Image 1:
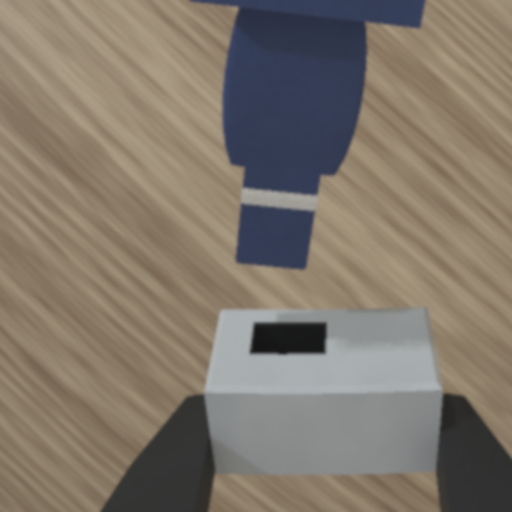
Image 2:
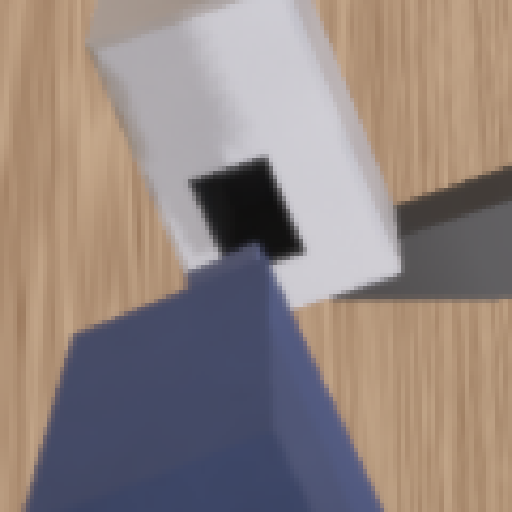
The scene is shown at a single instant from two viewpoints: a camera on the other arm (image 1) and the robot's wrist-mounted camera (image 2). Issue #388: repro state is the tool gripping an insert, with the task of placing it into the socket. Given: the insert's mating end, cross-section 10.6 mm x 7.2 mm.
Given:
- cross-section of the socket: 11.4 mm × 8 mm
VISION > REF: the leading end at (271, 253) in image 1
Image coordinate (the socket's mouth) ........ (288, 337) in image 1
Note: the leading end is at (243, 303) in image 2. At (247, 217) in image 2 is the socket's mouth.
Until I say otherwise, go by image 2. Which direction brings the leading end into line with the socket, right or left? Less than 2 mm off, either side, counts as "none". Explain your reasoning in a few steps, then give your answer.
Leading end at (243, 303), socket at (247, 217)
Gap along the axis ≈ 15.6 mm
Pushed straight in, it lands at (245, 237)
Its miss has a component of 1.2 px left
Scale that way ≈ 9.68 px/mm
Offset = 1.2 / 9.68 = 0.1 mm
Answer: none

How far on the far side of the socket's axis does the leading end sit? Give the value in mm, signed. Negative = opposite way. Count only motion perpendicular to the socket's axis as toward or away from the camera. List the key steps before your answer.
Image 2: leading end at (243, 303), socket at (247, 217)
Image 1: leading end at (271, 253), socket at (288, 337)
Let g be the gap along the axis, d the offset away from image 2's camera, and s the offset to the right in image 2
s ≈ -0.1 mm
In image 2 it looks 8.5 mm out along the axis: 0.41 g + 0.91 d = 8.5
In image 1 it looks 13.0 mm out along the axis: 0.79 g + 0.28 d - 0.54 s = 13.0
Solving: g = 15.6 mm, d = 2.3 mm
Answer: 2.3

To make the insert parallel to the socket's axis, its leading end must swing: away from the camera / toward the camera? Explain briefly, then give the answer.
If it were straight, the insert would be seen about 27° from end-on
It's seen about 17° from end-on
Its tail end leans 27 - 17 = 10° toward the camera, so its leading end points away from the camera
Answer: toward

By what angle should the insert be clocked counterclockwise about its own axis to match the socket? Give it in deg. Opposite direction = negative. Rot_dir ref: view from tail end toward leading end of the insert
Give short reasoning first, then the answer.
Across its leading end, its midline runs from (210, 317) to (276, 290)
Matched to the socket, that would run from (210, 315) to (276, 291)
So it's rolled about 2° counterclockwise
Answer: -2

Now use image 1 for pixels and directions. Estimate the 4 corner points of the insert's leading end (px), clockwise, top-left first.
(239, 236), (303, 243), (304, 270), (236, 263)

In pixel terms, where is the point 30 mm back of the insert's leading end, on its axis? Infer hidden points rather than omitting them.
(294, 73)

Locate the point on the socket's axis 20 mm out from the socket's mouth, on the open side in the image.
(283, 231)

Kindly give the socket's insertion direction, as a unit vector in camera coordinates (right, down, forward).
[0.02, 0.95, 0.32]

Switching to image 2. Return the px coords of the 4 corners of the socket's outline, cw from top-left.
(191, 182), (264, 157), (303, 251), (231, 275)

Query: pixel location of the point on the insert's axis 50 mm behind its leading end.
(242, 495)

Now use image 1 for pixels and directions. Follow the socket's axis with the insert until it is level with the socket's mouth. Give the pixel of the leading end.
(276, 334)

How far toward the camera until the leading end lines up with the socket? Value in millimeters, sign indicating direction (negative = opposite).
1.2

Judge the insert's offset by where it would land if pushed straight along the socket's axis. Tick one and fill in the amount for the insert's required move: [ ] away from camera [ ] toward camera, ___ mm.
Toward camera, 1.2 mm

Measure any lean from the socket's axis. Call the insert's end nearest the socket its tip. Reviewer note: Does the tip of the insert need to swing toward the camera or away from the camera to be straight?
The tip needs to swing 5° toward the camera.

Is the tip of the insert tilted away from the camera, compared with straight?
Yes
